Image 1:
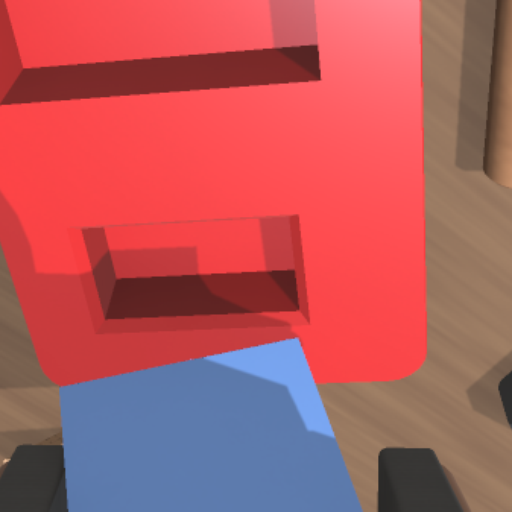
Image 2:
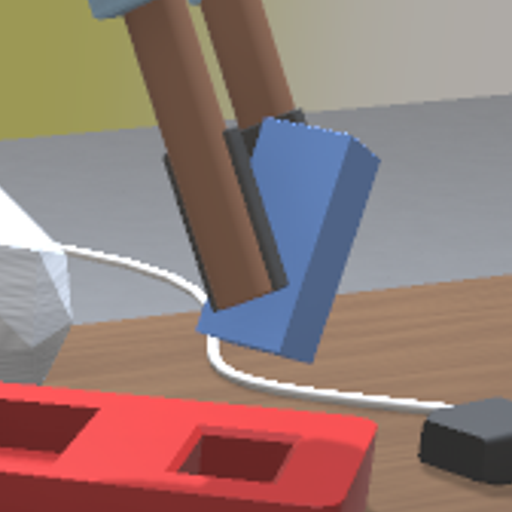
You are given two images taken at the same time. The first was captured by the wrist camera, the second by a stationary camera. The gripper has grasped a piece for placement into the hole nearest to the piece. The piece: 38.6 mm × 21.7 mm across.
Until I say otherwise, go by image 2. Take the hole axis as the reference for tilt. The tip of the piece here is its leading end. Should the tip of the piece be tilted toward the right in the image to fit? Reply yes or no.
yes
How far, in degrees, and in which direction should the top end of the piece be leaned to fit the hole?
12° to the left
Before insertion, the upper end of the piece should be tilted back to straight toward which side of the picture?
Left
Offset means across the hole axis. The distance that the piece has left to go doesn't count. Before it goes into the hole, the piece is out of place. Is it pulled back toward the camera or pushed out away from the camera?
Pushed out
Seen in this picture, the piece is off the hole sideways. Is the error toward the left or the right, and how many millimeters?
Toward the right, 1.9 mm
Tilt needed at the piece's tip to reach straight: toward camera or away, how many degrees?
Away, 16°
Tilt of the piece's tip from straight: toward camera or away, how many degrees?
Toward, 16°
